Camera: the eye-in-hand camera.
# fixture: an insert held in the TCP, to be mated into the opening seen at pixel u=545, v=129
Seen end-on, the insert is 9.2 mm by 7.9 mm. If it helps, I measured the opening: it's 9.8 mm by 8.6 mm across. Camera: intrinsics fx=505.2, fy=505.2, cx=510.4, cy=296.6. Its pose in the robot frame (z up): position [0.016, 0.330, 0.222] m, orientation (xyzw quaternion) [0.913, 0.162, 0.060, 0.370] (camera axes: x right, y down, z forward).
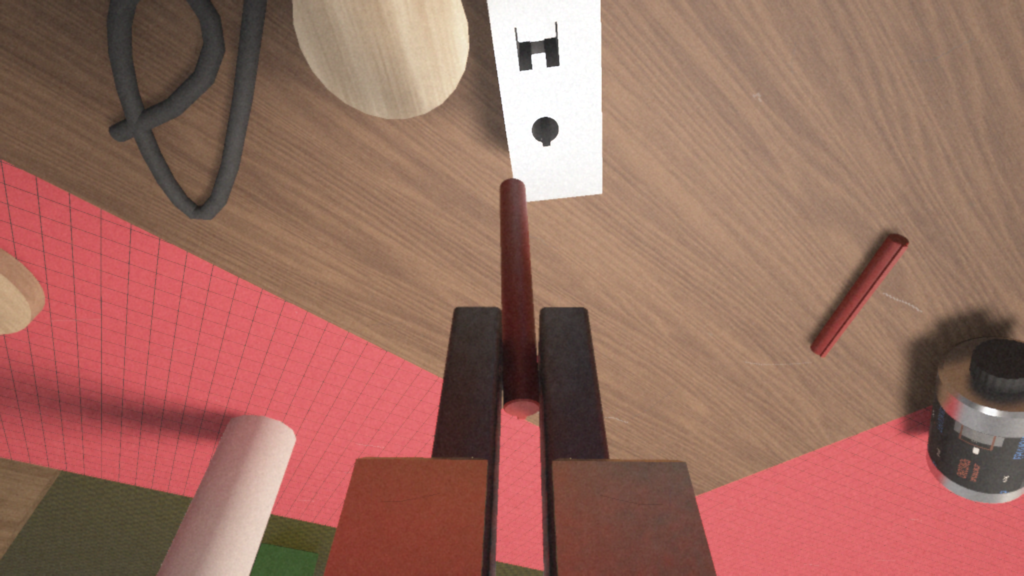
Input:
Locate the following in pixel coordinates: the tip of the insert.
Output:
(512, 187)
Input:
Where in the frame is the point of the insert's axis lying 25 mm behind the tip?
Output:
(515, 248)
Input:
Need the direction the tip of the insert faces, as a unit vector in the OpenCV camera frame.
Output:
[-0.03, -0.78, 0.63]
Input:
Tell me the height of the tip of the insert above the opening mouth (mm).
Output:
13.0
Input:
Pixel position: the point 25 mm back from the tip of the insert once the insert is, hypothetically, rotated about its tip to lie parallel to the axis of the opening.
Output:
(511, 239)
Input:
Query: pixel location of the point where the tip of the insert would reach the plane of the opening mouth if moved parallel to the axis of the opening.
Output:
(512, 165)
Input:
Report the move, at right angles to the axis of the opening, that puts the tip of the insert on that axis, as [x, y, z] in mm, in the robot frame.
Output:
[5.0, 14.5, 0.0]
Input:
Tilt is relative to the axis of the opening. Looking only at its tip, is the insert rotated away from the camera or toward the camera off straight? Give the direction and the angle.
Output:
Toward the camera, 7.4°
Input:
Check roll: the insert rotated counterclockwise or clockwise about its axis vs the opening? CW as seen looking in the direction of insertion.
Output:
clockwise
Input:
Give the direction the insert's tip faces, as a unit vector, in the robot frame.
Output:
[-0.08, 0.11, -0.99]
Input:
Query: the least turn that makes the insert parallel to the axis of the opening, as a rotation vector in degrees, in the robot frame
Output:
[-6, -4, 0]
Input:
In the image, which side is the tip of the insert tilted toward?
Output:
Left
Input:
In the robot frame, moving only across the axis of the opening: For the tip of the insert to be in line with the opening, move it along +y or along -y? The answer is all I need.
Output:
+y
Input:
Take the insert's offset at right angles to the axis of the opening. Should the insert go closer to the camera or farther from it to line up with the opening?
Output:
Closer
